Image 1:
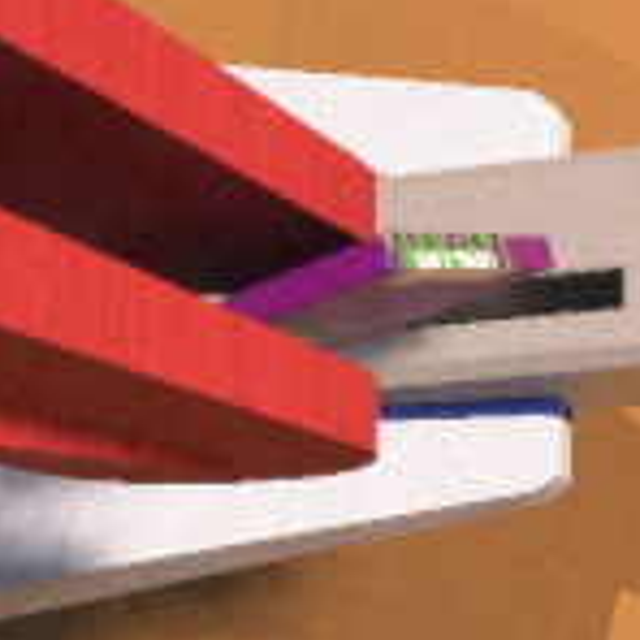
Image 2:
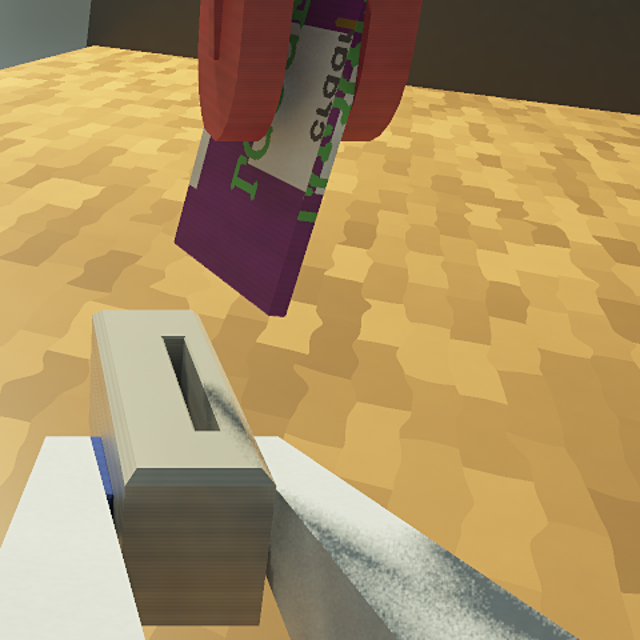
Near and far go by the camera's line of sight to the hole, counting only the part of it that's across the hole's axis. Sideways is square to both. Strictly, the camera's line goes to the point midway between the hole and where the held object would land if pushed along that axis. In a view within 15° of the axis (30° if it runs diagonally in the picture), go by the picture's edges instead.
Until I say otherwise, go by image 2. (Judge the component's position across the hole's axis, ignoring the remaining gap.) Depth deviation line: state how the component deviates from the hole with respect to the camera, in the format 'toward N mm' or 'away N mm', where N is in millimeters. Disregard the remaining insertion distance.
away 0.7 mm
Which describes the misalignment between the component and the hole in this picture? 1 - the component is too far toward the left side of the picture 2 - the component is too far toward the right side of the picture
2
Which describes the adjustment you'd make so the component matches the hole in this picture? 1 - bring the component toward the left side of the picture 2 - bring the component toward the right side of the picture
1
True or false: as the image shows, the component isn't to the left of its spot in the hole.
True
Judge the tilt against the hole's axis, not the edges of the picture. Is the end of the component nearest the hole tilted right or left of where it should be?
left
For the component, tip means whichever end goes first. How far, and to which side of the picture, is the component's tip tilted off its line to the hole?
10° to the left
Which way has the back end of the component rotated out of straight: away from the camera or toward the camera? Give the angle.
Away from the camera, 5°
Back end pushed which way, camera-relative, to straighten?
Toward the camera.
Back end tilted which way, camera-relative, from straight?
Away from the camera.
